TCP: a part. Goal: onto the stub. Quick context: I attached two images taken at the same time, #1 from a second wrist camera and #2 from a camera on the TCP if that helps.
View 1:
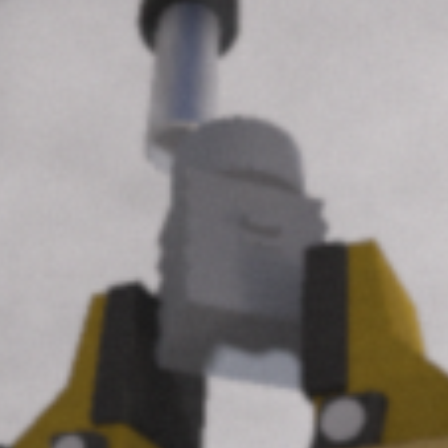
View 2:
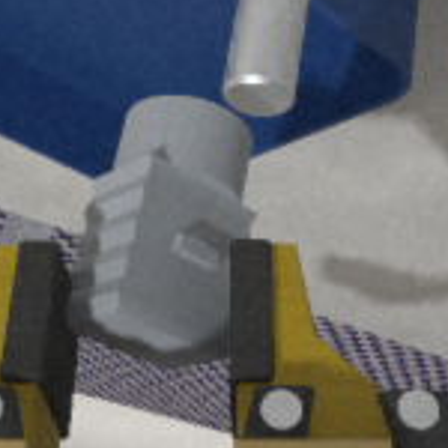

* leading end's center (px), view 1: (237, 166)
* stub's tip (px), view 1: (179, 152)
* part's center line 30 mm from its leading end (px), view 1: (245, 327)
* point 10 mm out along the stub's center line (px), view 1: (177, 195)
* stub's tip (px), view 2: (257, 100)
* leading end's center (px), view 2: (189, 130)
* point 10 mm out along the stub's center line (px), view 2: (247, 158)
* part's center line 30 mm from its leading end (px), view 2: (148, 319)
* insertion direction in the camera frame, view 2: [0.16, -0.90, 0.40]
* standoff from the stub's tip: 7.0 mm
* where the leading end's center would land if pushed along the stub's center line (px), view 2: (197, 90)
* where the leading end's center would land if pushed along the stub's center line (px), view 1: (236, 136)
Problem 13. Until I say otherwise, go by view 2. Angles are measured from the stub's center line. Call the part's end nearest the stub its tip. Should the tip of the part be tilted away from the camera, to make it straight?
No
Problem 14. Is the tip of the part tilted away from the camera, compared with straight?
Yes
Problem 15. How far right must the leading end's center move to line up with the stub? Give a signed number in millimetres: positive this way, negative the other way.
+9.1
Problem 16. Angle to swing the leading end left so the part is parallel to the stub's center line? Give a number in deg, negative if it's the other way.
+1
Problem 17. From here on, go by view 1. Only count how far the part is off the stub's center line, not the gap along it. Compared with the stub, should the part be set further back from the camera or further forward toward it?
Further back
